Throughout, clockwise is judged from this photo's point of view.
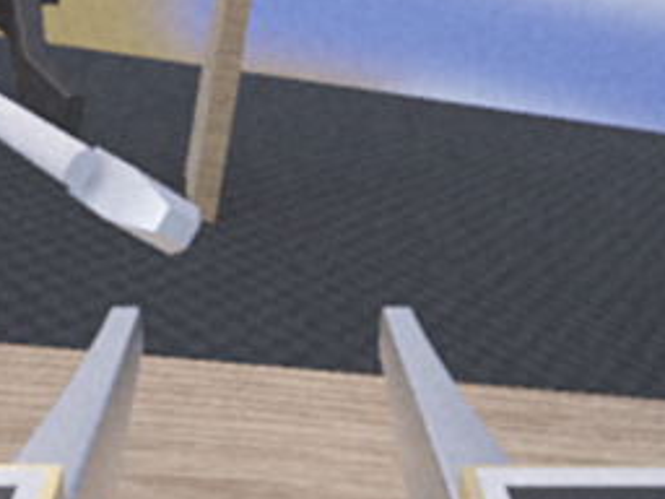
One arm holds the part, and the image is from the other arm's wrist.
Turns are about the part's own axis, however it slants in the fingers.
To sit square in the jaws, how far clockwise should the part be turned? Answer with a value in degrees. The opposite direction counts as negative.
-30
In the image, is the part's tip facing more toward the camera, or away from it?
toward
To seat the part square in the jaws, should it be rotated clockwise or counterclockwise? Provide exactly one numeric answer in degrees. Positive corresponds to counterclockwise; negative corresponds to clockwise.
30
